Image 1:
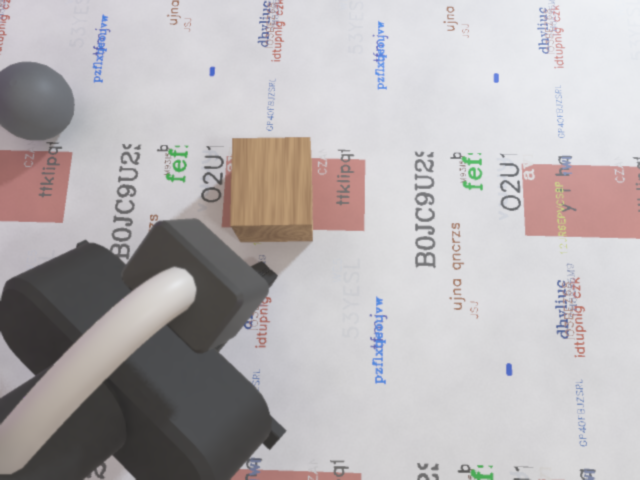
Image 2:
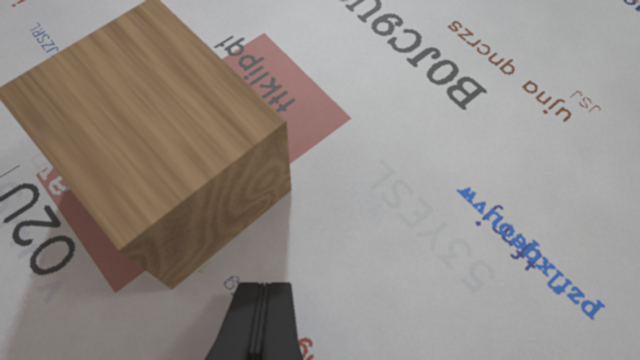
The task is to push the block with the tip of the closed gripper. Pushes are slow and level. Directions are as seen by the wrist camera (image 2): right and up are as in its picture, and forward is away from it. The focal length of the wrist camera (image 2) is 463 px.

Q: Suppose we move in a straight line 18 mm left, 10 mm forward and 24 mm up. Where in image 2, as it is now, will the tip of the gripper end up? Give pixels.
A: [202, 199]

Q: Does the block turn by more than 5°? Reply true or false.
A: false

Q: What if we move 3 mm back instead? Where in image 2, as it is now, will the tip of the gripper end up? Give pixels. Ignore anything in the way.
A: [263, 302]

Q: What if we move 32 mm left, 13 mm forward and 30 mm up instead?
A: [153, 175]
